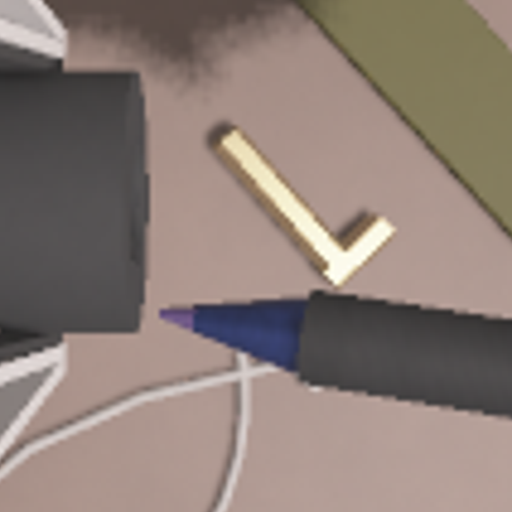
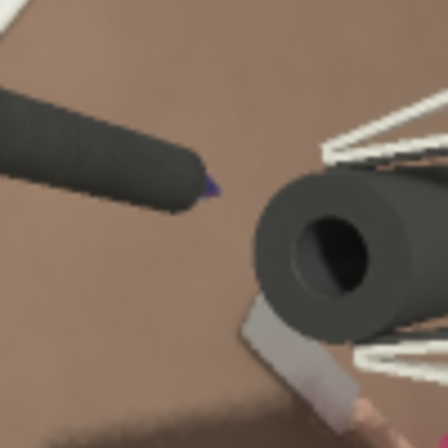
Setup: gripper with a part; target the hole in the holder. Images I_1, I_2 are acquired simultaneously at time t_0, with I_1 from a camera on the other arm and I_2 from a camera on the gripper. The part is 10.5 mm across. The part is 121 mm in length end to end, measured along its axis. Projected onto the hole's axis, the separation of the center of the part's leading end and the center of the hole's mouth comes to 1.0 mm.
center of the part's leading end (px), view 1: [160, 313]
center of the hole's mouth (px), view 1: [137, 201]
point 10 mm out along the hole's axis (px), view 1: [235, 202]
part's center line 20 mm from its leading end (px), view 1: [336, 341]
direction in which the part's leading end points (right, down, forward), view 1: [-0.96, -0.14, 0.24]
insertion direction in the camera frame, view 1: [-1.00, 0.00, 0.10]
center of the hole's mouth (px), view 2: [329, 257]
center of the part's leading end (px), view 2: [219, 191]
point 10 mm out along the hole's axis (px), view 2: [298, 262]
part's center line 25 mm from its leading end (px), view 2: [151, 173]
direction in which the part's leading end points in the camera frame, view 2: [0.54, 0.15, 0.83]
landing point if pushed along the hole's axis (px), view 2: [222, 191]
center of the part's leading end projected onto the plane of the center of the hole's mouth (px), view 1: [151, 313]
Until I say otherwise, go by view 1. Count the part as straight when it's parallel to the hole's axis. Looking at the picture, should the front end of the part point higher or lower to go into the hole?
lower
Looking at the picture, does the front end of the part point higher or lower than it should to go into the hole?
higher
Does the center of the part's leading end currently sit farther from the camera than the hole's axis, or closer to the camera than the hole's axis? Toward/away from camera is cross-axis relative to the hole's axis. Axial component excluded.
farther
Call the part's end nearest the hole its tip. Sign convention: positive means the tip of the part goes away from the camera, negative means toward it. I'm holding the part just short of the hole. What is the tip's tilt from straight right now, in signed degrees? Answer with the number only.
8
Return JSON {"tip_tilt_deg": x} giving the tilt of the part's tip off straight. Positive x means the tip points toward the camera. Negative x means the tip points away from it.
{"tip_tilt_deg": -8}
